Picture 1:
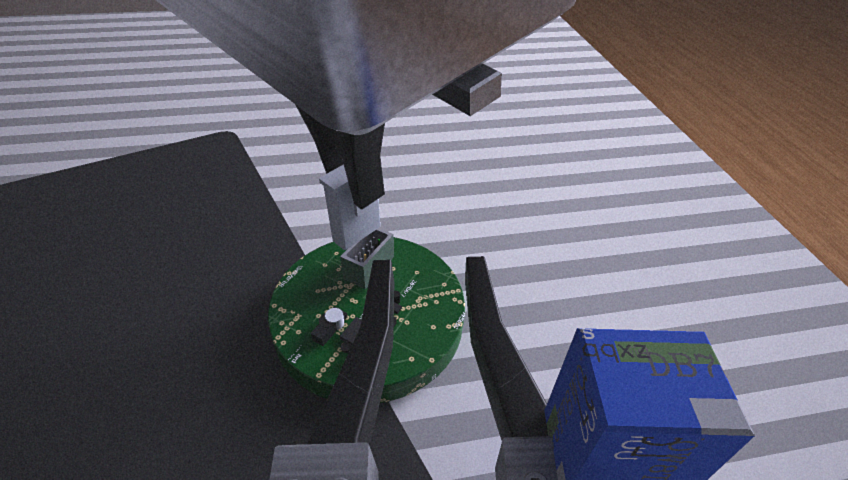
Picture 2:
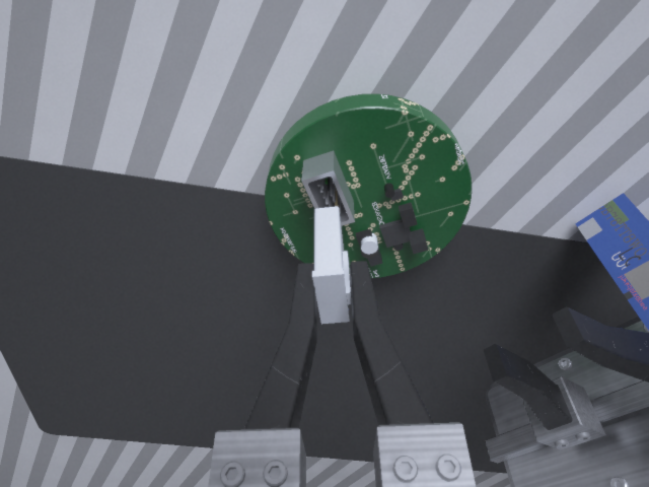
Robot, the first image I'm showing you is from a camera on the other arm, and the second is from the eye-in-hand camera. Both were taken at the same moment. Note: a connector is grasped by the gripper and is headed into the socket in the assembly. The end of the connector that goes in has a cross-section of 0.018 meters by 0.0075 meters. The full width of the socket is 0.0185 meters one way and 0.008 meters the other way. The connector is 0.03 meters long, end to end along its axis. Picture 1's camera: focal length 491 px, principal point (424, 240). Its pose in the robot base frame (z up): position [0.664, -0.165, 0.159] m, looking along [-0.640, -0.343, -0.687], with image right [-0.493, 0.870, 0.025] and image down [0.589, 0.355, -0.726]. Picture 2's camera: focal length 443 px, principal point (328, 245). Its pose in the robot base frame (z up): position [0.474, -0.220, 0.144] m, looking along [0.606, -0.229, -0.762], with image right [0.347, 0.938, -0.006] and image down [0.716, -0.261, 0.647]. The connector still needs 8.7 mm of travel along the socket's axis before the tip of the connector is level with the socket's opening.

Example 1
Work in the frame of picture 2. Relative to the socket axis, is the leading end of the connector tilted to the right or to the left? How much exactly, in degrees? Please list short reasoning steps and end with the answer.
Leading end at (329, 229)
20 mm back along its center line: (331, 274)
If it were straight, that would be at (329, 272)
The difference has a component of 1.8 px to the right
At about 3.51 px/mm, that's 1.8 / 3.51 = 0.5 mm
Its back end leans asin(0.5 / 20) = 1° that way, so its leading end points to the left
So: 1° left
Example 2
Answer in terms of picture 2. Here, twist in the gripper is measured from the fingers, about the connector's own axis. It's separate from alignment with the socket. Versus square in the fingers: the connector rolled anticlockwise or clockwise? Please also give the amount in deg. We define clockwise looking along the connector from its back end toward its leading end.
4° anticlockwise
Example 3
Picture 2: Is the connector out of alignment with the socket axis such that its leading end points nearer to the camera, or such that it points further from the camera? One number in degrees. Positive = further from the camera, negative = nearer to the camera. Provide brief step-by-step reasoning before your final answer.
If it were straight, the connector would be seen about 38° from end-on
It's seen about 40° from end-on
Its back end leans 40 - 38 = 2° further from the camera, so its leading end points nearer to the camera
So: -2
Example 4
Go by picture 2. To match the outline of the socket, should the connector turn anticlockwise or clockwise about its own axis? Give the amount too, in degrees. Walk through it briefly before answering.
Across its leading end, its midline runs from (317, 230) to (341, 228)
Matched to the socket, that would run from (318, 232) to (340, 226)
So it's rolled about 14° clockwise
So: 14° anticlockwise
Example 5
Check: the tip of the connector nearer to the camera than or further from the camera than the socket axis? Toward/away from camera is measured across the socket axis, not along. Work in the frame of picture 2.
further
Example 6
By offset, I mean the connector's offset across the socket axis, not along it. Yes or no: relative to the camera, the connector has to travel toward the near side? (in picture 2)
Yes
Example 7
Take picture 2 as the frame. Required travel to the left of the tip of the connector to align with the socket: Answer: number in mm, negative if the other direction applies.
0.2
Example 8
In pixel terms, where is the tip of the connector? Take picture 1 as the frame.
(356, 233)
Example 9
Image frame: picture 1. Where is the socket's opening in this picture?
(367, 245)
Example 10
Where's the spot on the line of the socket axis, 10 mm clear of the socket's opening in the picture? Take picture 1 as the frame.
(366, 226)
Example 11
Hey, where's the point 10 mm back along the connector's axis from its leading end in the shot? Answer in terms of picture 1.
(354, 214)
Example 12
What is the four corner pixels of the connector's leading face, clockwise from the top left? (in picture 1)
(331, 240), (368, 217), (381, 226), (344, 251)
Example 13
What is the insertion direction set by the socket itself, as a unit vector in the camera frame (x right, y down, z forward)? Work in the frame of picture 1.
[-0.03, 0.73, 0.69]
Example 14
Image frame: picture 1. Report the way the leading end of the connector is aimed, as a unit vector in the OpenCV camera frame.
[-0.02, 0.70, 0.72]
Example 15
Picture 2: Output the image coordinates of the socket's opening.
(329, 202)
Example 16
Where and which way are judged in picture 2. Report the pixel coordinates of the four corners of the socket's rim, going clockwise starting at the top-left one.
(307, 183), (331, 175), (349, 220), (327, 226)
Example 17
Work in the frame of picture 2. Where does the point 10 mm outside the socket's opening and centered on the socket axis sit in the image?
(329, 220)
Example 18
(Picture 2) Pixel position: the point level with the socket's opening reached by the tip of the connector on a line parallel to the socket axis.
(329, 213)
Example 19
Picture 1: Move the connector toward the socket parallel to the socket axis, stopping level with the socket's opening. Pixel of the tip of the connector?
(358, 250)
